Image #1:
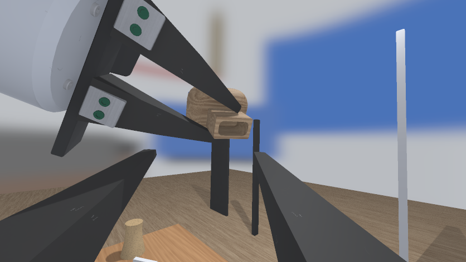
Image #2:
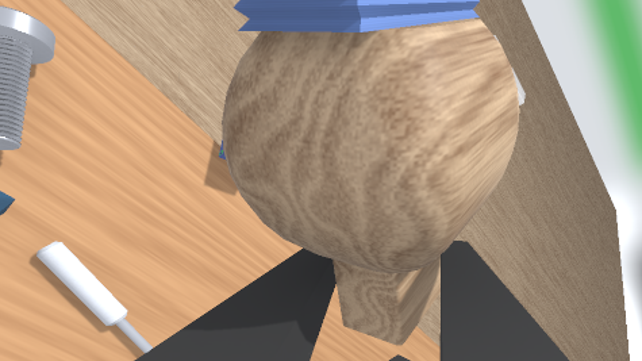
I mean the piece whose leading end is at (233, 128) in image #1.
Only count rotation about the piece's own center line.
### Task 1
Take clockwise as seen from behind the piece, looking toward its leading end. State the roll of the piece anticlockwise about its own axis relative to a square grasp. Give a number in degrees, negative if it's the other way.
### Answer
-25

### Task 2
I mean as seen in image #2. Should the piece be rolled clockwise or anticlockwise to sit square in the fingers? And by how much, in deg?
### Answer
anticlockwise, 25°

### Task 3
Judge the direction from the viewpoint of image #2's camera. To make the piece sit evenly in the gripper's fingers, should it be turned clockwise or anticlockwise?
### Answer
anticlockwise
